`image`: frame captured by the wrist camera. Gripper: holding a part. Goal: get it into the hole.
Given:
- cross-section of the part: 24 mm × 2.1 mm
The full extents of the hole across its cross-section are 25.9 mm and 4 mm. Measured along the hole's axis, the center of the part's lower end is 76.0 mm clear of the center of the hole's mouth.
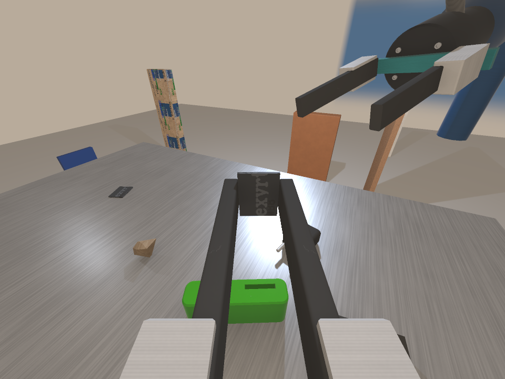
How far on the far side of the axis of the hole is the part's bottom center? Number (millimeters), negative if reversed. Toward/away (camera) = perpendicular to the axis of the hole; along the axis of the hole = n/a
+3
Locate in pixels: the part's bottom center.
[258, 215]
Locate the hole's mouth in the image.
[260, 286]
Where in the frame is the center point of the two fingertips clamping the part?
[258, 192]
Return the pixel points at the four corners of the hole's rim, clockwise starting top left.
[244, 284], [275, 283], [275, 288], [244, 289]
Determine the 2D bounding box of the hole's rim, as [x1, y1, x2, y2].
[244, 283, 275, 289]
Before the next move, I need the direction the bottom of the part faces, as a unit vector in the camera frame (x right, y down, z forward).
[0.01, 0.82, 0.58]
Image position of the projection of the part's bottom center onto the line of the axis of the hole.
[262, 217]
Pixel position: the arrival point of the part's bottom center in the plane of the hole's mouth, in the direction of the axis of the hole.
[256, 283]
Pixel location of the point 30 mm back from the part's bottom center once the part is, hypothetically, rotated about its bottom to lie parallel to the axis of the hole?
[259, 174]
